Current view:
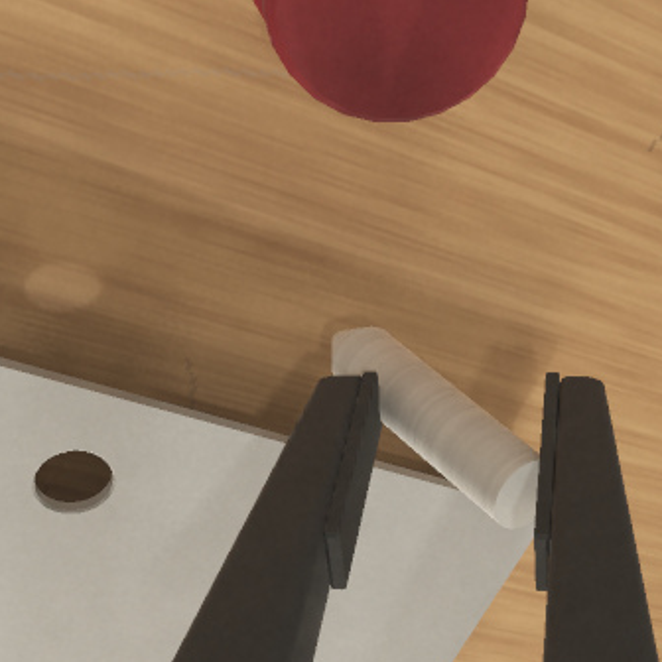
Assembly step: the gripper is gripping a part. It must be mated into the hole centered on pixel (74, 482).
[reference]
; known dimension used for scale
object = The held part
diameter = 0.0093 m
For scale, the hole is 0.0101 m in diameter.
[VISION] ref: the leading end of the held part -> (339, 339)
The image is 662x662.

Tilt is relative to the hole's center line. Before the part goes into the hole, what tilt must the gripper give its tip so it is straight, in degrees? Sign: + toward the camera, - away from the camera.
-2°
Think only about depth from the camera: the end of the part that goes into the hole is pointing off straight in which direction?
Toward the camera
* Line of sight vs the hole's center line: 38 degrees
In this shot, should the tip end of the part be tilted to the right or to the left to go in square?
It should be tilted to the right.
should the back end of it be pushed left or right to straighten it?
left
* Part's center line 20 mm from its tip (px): (425, 410)
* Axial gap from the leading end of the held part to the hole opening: 3 mm
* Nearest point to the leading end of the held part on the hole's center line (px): (75, 494)
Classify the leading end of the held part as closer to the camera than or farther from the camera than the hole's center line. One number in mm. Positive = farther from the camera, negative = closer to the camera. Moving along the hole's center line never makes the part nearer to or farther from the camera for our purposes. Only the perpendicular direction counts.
-16
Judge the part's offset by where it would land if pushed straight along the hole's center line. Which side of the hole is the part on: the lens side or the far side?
the lens side
